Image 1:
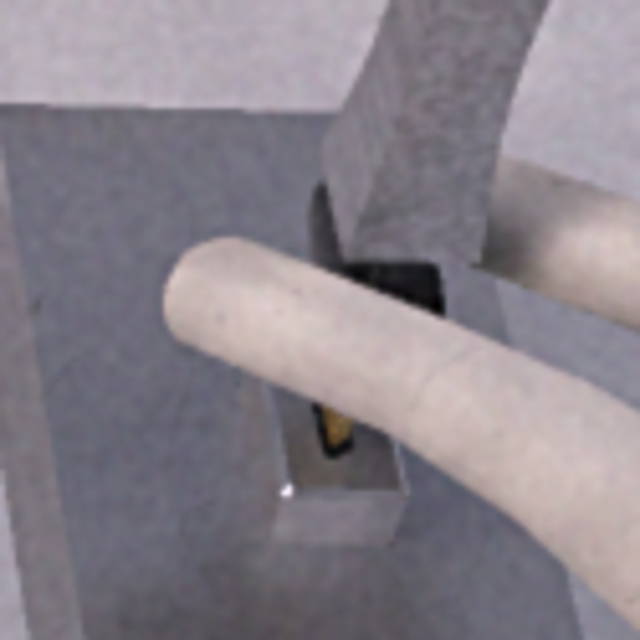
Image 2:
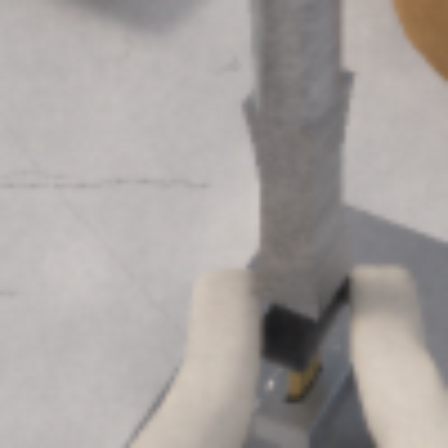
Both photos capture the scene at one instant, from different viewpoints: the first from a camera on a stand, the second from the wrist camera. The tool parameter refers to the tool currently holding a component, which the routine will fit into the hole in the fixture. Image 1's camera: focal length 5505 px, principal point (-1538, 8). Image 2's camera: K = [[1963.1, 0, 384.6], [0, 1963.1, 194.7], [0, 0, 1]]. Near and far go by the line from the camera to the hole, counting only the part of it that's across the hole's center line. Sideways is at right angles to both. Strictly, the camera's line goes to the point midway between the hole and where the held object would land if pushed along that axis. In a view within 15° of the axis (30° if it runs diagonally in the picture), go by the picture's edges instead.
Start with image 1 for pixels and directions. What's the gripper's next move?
It's lined up and straight, so slide it straight in.
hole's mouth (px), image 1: (331, 413)
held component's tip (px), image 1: (331, 408)
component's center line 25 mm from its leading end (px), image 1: (438, 83)
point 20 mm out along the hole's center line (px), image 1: (416, 157)
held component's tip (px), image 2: (306, 378)
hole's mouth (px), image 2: (305, 381)
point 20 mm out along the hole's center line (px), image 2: (301, 254)
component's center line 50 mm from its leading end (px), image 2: (296, 14)
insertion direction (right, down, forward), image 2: [-0.02, 0.65, 0.76]
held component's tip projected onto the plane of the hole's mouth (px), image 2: (306, 379)
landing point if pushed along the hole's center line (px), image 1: (331, 410)
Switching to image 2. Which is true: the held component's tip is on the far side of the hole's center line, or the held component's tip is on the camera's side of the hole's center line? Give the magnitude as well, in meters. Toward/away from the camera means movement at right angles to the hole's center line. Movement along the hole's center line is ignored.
far side, 0.0002 m
